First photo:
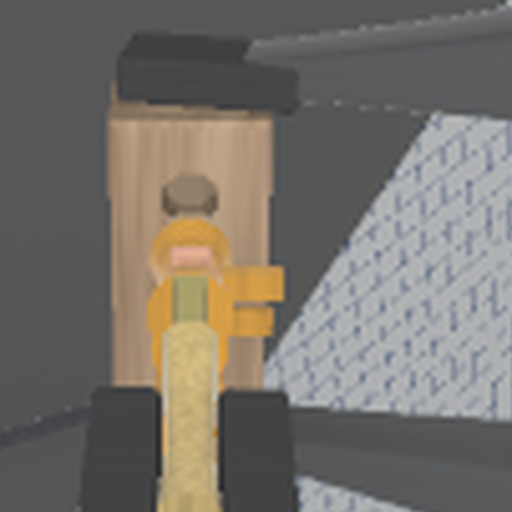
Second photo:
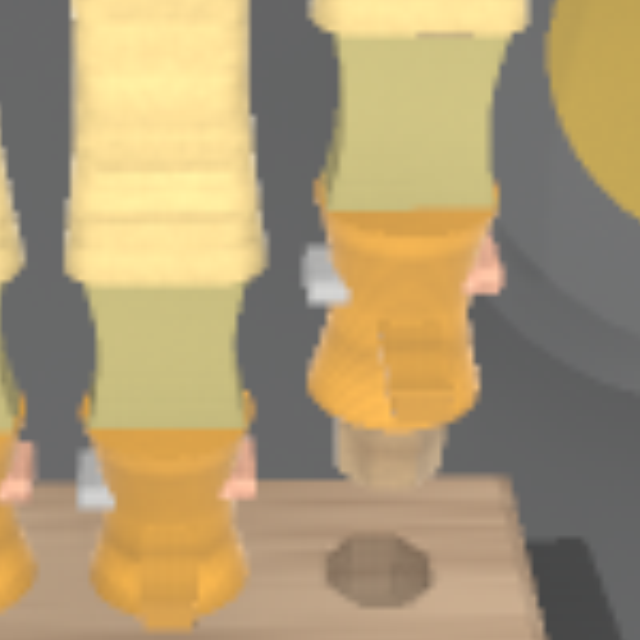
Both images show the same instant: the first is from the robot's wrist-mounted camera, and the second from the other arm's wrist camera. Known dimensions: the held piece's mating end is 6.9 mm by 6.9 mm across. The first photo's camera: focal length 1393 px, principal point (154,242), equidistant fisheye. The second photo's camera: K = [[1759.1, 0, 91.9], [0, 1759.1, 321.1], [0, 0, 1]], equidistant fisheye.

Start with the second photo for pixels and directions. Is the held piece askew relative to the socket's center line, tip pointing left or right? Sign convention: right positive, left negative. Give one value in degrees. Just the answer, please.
0
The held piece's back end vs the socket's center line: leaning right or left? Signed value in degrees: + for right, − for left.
0
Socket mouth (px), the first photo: (190,200)
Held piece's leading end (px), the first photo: (190,235)
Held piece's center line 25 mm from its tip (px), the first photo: (190,333)
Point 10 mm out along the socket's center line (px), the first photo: (190,233)
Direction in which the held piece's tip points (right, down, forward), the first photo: [0.03, -0.45, 0.89]
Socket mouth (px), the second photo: (379,566)
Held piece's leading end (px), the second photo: (386,457)
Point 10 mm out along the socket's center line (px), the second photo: (389,458)
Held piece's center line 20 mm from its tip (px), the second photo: (407,204)
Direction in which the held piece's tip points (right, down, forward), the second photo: [0.04, 0.81, 0.58]
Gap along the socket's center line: 10.1 mm
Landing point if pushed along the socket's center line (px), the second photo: (376,566)
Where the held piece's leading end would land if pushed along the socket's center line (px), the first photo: (190,202)
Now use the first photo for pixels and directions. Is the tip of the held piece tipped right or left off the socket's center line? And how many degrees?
0°
